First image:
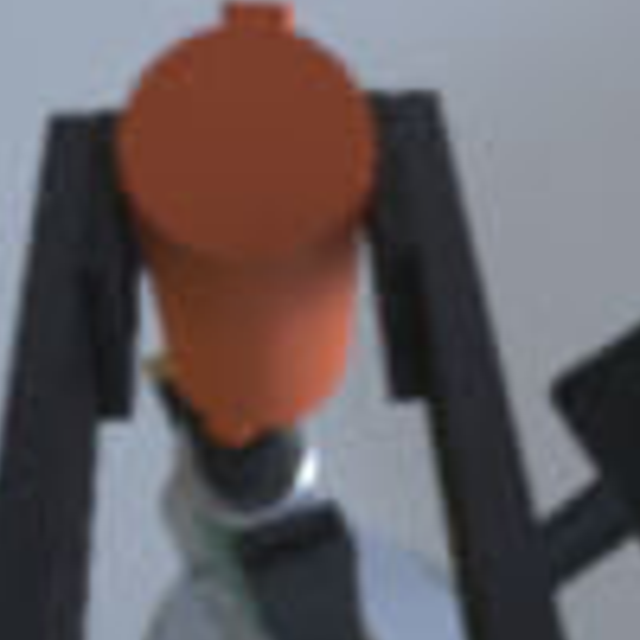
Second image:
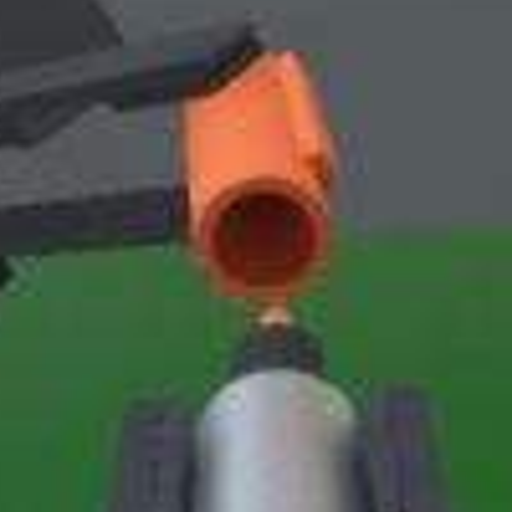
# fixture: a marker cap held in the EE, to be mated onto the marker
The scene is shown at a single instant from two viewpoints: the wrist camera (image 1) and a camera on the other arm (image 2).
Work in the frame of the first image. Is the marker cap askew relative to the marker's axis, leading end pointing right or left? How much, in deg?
Left, 2°

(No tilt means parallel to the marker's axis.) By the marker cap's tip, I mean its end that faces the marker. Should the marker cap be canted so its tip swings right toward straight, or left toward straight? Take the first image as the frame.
Right

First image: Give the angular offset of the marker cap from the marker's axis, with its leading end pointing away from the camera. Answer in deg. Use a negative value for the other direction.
+4

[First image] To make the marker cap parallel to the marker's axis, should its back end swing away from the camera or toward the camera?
Away

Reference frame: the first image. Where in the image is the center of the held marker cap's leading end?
(257, 342)

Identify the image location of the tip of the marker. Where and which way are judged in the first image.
(223, 392)

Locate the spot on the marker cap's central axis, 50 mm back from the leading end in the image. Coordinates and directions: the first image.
(246, 145)

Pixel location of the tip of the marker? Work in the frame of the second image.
(276, 321)

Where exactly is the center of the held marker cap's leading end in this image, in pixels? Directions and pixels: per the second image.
(264, 240)

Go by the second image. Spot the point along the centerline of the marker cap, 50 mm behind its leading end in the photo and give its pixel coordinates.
(239, 101)

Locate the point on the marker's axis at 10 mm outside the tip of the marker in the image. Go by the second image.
(275, 283)

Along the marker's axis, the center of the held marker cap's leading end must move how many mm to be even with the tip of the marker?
13.3 mm

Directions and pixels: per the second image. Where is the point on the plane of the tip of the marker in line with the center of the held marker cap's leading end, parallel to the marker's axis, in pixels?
(264, 289)

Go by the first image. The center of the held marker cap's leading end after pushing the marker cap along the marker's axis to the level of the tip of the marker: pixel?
(265, 384)

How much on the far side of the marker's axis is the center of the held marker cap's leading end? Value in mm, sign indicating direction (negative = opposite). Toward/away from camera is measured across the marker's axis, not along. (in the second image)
-3.7
